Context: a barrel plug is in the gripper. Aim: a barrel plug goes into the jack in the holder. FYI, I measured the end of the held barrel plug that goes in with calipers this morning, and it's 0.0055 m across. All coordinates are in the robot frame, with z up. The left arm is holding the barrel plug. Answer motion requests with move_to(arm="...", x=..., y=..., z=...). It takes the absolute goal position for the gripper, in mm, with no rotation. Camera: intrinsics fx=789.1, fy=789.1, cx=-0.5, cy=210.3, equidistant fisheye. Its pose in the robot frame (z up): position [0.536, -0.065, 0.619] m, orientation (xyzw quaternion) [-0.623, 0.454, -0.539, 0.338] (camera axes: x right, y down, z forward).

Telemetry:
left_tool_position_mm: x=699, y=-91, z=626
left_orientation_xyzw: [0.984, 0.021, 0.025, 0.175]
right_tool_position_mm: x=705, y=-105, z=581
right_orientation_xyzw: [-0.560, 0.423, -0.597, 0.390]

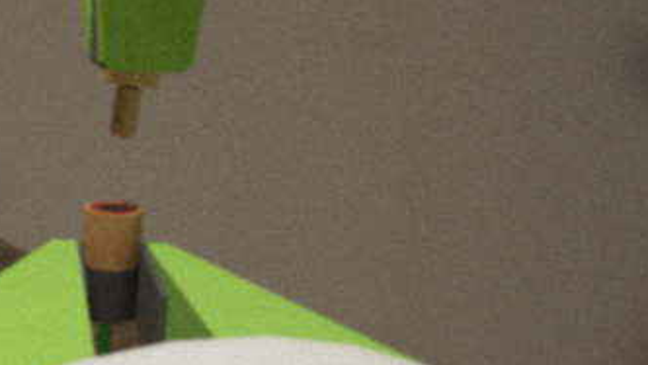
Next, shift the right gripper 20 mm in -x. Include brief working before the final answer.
Now at x=705, y=-105, z=581
Move by x=-20, y=0, z=0
x: 705 - 20 = 685
y: -105 + 0 = -105
z: 581 + 0 = 581
=> move_to(arm="right", x=685, y=-105, z=581)
